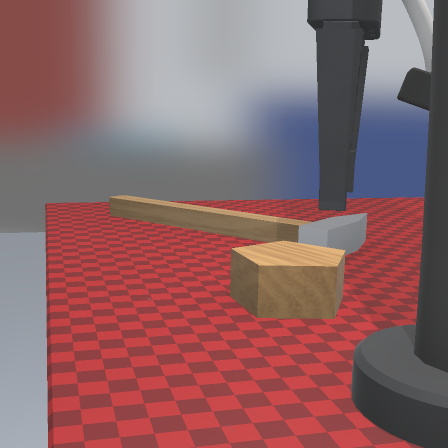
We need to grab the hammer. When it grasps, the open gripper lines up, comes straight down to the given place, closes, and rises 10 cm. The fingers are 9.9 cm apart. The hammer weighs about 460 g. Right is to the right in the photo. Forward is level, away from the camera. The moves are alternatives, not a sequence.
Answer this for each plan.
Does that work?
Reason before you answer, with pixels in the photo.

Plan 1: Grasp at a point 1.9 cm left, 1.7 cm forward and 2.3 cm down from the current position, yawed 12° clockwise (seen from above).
Open fingertips: (288, 233) and (327, 215)
Their height above the table: 2.3 cm
Way in: clear.
The fingers overlap it by 0.2 cm from their tips.
They meet a corner or a slope.
That's too steep for friction to hold.
Answer: No.

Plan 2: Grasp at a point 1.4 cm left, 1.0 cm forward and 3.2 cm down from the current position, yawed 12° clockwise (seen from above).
Open fingertips: (295, 247) and (333, 227)
Their height above the table: 1.4 cm
Way in: clear.
The fingers overlap it by 1.2 cm from their tips.
Width at the pads: 6.0 cm
Once gripped, the pads press on it about 15° from head-on.
Weight: about 460 g
Center of mass: (315, 233), 1.4 cm horizontally from the middle of where it's gripped
The pads can hold that.
Answer: Yes.

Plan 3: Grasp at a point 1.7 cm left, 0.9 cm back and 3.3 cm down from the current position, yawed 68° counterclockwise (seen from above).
Open fingertips: (262, 234) and (374, 252)
Their height above the table: 1.2 cm
Way in: clear.
The fingers overlap it by 1.3 cm from their tips.
Width at the pads: 2.5 cm
Once gripped, the pads press on it head-on.
Weight: about 460 g
Center of mass: (315, 233), 4.0 cm horizontally from the middle of where it's gripped
The pads can hold that.
Answer: Yes.

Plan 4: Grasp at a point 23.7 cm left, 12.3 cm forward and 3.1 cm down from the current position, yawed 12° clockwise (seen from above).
Open fingertips: (39, 213) and (103, 200)
Their height above the table: 1.5 cm
Way in: a finger hits the hammer at (114, 197).
Answer: No.

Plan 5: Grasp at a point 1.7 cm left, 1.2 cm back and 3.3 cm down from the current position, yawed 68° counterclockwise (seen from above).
Open fingertips: (262, 233) and (375, 251)
Their height above the table: 1.3 cm
Way in: clear.
The fingers overlap it by 1.2 cm from their tips.
Width at the pads: 2.5 cm
Once gripped, the pads press on it head-on.
Weight: about 460 g
Center of mass: (315, 233), 4.1 cm horizontally from the middle of where it's gripped
The pads can hold that.
Answer: Yes.
